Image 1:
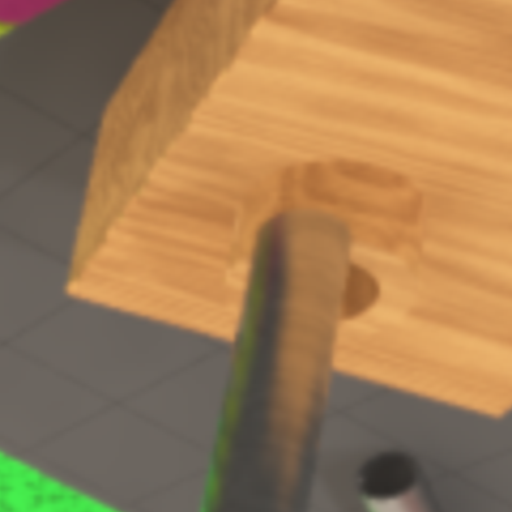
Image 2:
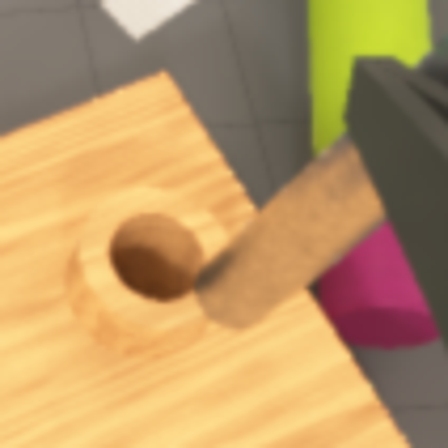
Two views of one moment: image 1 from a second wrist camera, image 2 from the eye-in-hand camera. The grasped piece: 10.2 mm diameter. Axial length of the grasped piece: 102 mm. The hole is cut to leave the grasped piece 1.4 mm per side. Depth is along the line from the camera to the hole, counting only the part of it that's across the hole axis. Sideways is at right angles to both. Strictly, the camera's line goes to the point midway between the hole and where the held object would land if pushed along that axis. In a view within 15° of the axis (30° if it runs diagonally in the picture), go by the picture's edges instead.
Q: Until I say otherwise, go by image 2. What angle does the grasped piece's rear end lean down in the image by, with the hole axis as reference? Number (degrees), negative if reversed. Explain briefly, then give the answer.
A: Tip at (232, 293)
30 mm back along its center line: (322, 214)
If it were straight, that would be at (297, 198)
The difference has a component of 16.4 px down in the image
At about 7.91 px/mm, that's 16.4 / 7.91 = 2.1 mm
Its rear end leans asin(2.1 / 30) = 4° that way, so its tip points up in the image
Answer: 4
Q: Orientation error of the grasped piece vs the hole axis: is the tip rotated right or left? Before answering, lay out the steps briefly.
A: Tip at (232, 293)
30 mm back along its center line: (322, 214)
If it were straight, that would be at (297, 198)
The difference has a component of 21.8 px right
At about 8.5 px/mm, that's 21.8 / 8.5 = 2.6 mm
Its rear end leans asin(2.6 / 30) = 5° that way, so its tip points left
Answer: left
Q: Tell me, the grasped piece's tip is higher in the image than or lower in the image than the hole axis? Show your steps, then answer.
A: Tip at (232, 293), hole at (156, 257)
Gap along the axis ≈ 0.7 mm
Pushed straight in, it lands at (230, 295)
Its miss has a component of 39.7 px down in the image
Scale that way ≈ 7.03 px/mm
Offset = 39.7 / 7.03 = 5.6 mm
Answer: lower
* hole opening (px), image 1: (318, 291)
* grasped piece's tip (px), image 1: (302, 241)
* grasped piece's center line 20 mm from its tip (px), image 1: (279, 372)
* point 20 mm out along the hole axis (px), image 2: (192, 194)
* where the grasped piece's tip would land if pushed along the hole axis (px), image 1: (303, 236)
